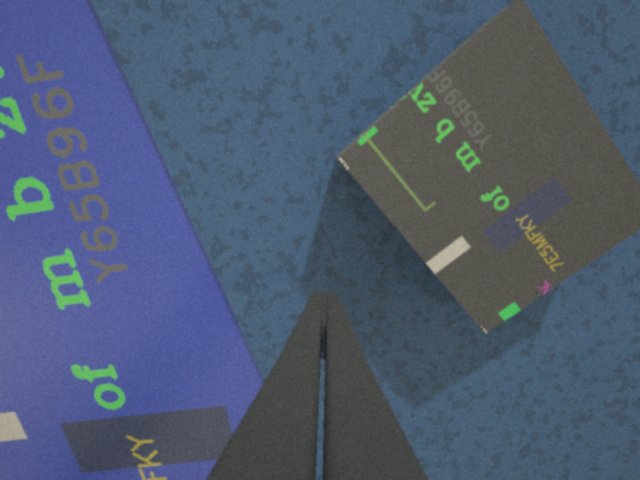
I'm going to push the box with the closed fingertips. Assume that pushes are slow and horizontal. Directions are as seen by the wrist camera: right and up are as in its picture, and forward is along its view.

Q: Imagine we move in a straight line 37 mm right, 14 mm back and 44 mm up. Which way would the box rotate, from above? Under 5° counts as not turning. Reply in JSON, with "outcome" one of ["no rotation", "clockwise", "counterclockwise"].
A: {"outcome": "clockwise"}

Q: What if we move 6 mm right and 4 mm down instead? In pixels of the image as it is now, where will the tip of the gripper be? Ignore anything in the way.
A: (338, 312)

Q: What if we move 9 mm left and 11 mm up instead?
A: (302, 278)
